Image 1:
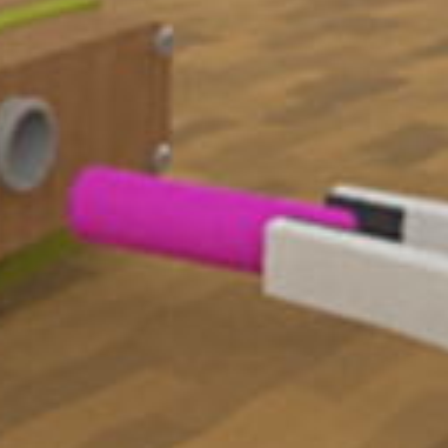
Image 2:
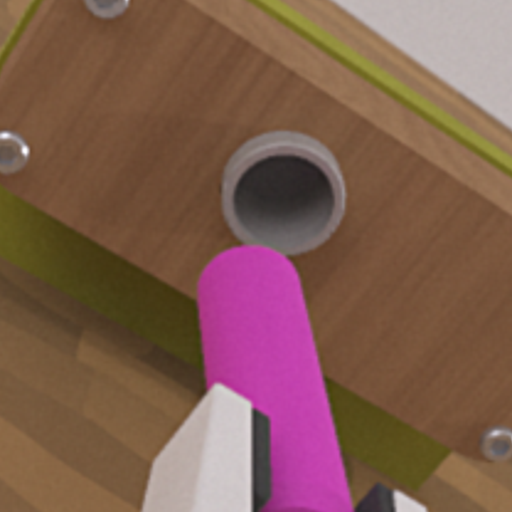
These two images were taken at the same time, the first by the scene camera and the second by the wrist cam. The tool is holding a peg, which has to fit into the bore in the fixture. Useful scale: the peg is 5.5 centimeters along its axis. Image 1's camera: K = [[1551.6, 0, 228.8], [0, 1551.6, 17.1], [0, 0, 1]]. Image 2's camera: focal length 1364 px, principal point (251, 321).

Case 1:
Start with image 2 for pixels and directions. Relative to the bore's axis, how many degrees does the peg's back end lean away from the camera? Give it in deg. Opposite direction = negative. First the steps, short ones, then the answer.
Tip at (247, 284)
30 mm back along its center line: (268, 407)
If it were straight, that would be at (254, 399)
The difference has a component of 10.2 px away from the camera
At about 6.98 px/mm, that's 10.2 / 6.98 = 1.5 mm
Its back end leans asin(1.5 / 30) = 3° that way, so its tip points towards the camera
Answer: 3

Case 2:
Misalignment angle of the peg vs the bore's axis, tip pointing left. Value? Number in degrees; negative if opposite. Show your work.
Tip at (247, 284)
30 mm back along its center line: (268, 407)
If it were straight, that would be at (254, 399)
The difference has a component of 12.9 px right
At about 8.22 px/mm, that's 12.9 / 8.22 = 1.6 mm
Its back end leans asin(1.6 / 30) = 3° that way, so its tip points left
Answer: 3

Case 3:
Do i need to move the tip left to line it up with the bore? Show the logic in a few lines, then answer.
Tip at (247, 284), bore at (283, 202)
Gap along the axis ≈ 12.4 mm
Pushed straight in, it lands at (245, 245)
Its miss has a component of 42.2 px left
Scale that way ≈ 6.79 px/mm
Offset = 42.2 / 6.79 = 6.2 mm
Answer: no

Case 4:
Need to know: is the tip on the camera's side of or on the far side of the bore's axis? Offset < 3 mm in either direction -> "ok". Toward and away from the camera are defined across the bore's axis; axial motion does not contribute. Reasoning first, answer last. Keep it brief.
Image 2: tip at (247, 284), bore at (283, 202)
Image 1: tip at (80, 202), bore at (30, 146)
Let g be the gap along the axis, d the offset away from image 2's camera, and s the offset to the right in image 2
s ≈ -6.2 mm
In image 2 it looks 10.7 mm out along the axis: 0.41 g + 0.91 d + 0.03 s = 10.7
In image 1 it looks 11.6 mm out along the axis: 0.83 g + 0.48 d + 0.29 s = 11.6
Solving: g = 12.5 mm, d = 6.3 mm
Answer: far side

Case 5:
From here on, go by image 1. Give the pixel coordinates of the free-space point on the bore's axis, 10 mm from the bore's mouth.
(73, 155)

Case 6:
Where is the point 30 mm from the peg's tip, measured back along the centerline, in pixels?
(221, 228)

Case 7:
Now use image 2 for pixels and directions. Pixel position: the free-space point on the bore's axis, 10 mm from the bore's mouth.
(287, 231)

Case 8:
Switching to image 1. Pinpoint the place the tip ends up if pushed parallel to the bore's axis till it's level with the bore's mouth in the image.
(28, 191)
